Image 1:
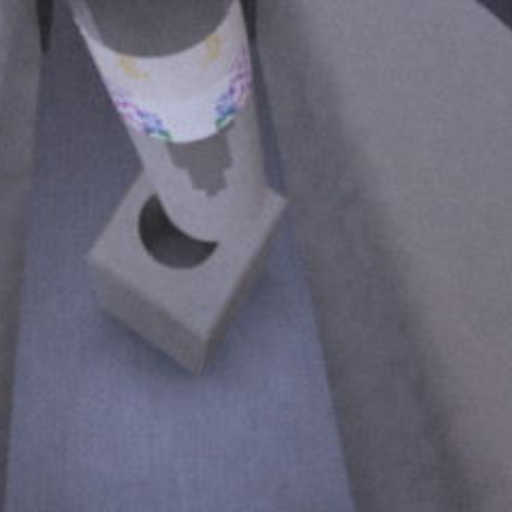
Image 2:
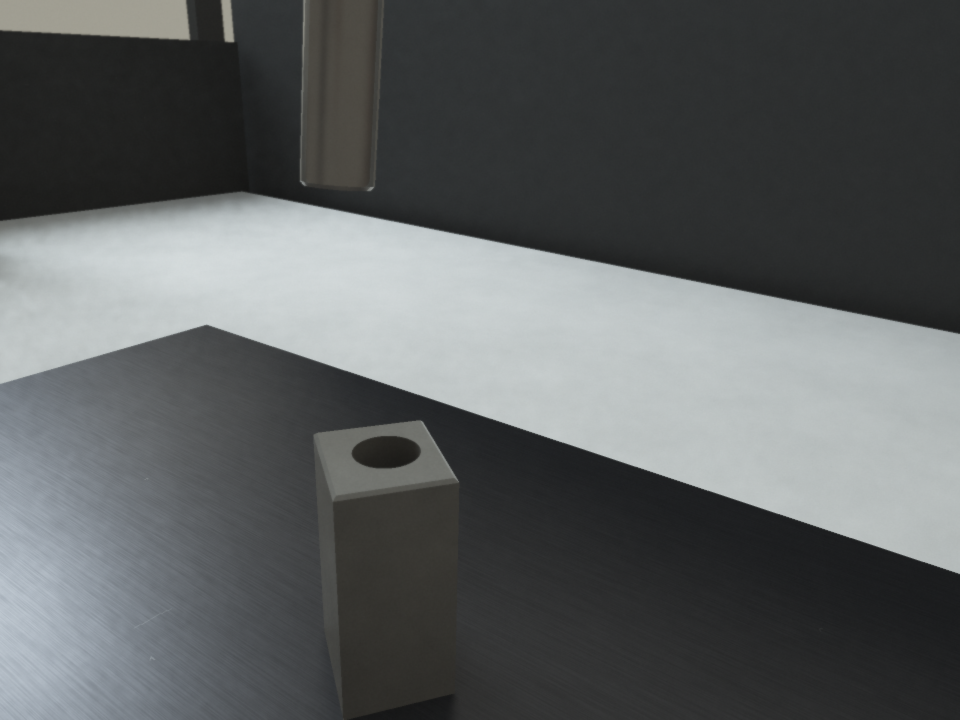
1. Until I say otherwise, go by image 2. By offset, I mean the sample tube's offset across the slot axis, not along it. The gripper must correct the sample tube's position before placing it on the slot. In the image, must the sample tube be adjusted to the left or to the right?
To the right
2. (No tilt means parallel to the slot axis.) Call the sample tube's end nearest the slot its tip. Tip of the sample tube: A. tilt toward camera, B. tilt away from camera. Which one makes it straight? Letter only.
B
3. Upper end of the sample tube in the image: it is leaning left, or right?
right
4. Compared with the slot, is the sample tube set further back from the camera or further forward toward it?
Further back
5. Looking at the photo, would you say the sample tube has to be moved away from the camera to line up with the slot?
No
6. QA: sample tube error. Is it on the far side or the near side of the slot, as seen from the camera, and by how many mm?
Far side, 3.5 mm
